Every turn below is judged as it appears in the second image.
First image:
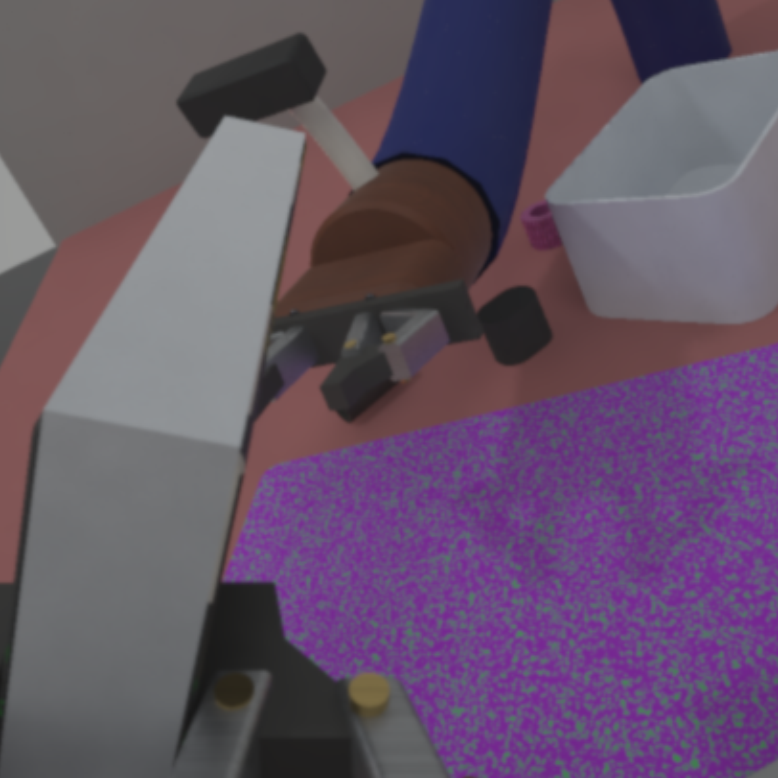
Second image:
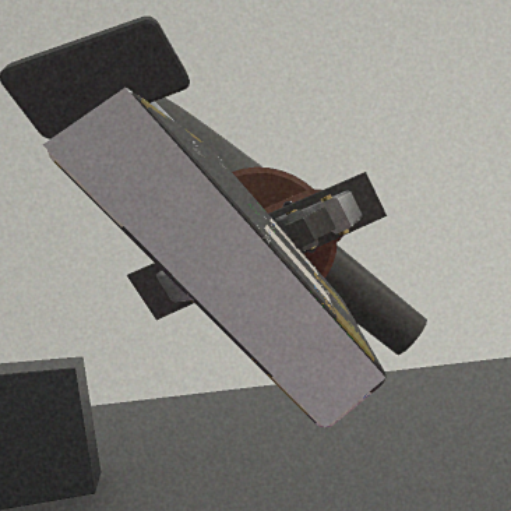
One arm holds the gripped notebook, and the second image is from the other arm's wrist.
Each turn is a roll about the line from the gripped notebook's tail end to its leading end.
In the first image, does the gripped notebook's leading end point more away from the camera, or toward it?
Away

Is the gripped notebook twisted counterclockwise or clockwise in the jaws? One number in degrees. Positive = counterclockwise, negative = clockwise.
13

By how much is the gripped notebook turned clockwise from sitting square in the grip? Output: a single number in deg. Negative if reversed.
-13
